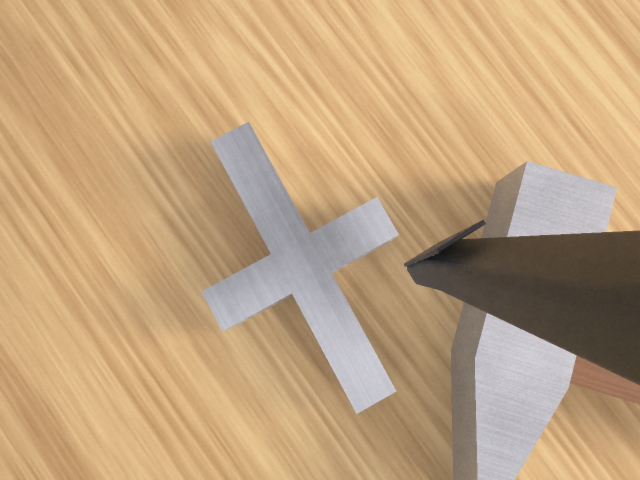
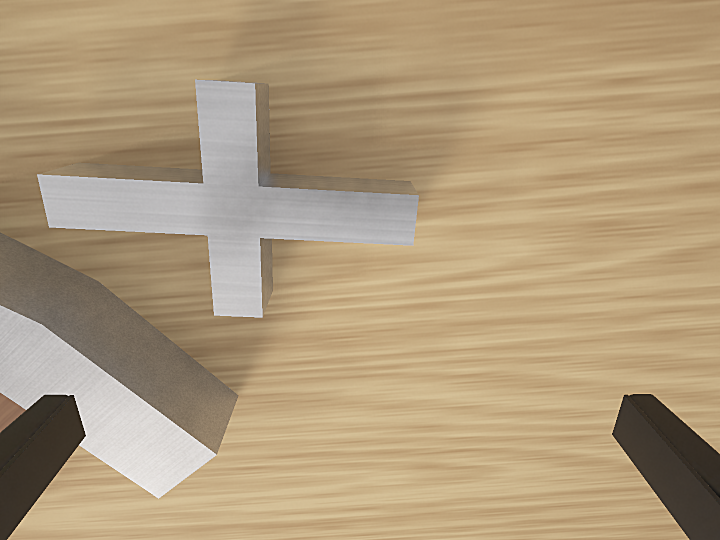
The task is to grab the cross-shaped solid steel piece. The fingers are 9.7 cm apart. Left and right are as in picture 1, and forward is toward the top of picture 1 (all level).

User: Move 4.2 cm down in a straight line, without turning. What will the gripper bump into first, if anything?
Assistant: Nothing
